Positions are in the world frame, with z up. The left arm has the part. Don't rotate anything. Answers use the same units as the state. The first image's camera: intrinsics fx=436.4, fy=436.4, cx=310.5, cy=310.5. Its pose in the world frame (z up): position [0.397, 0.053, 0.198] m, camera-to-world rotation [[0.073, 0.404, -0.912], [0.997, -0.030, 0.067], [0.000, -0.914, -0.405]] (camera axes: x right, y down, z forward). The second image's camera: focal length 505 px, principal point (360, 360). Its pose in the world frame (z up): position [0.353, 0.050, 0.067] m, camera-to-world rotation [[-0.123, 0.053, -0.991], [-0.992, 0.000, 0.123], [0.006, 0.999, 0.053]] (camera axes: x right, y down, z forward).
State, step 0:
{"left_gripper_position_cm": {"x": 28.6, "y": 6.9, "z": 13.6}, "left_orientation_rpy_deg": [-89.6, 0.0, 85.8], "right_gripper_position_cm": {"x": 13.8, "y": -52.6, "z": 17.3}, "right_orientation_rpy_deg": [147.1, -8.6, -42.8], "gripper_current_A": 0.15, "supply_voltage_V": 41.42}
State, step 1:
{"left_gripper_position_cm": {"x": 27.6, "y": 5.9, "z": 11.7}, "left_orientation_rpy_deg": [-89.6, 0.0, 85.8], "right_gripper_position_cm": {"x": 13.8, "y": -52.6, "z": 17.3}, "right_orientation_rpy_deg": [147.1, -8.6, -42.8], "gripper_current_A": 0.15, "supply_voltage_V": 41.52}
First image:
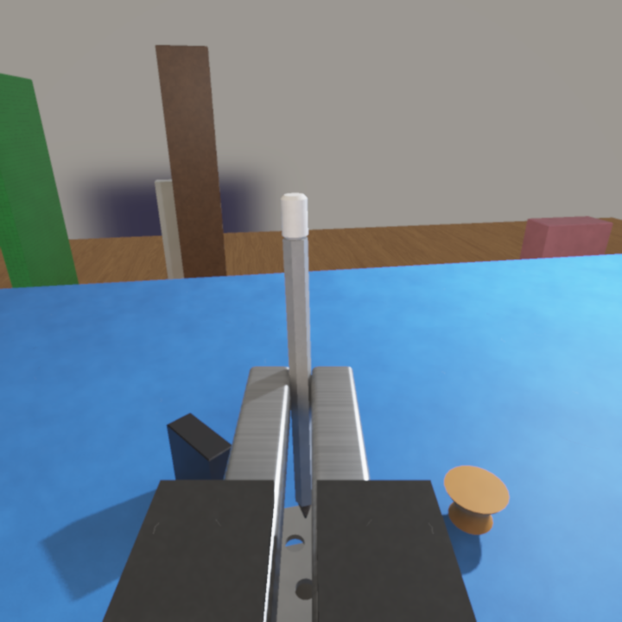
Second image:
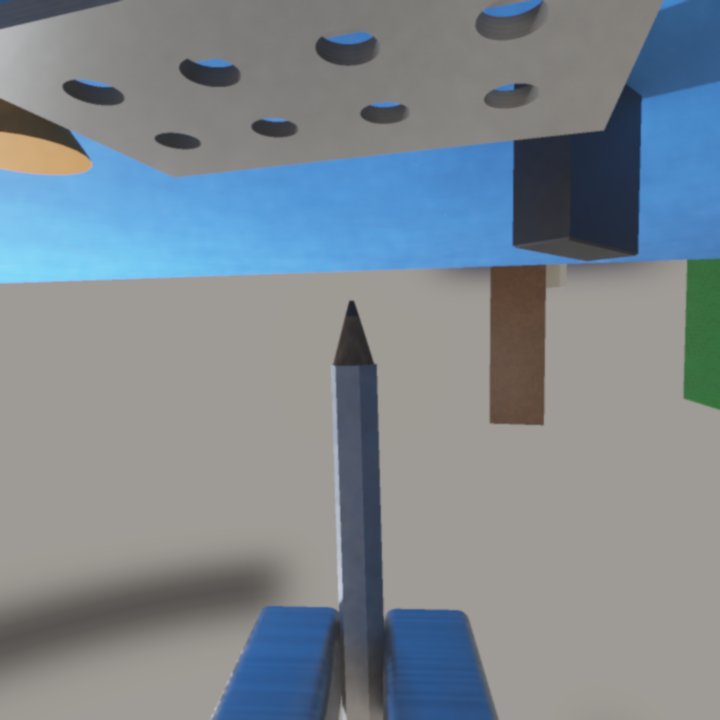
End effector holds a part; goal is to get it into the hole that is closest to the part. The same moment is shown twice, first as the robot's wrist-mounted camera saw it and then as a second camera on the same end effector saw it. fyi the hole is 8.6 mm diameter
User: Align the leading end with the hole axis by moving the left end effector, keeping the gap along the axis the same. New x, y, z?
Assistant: {"x": 28.1, "y": 5.9, "z": 11.7}
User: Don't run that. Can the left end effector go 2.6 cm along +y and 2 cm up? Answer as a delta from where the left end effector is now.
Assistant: {"x": 0.0, "y": 2.6, "z": 2.0}
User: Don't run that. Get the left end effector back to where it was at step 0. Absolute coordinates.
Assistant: {"x": 28.6, "y": 6.9, "z": 13.6}
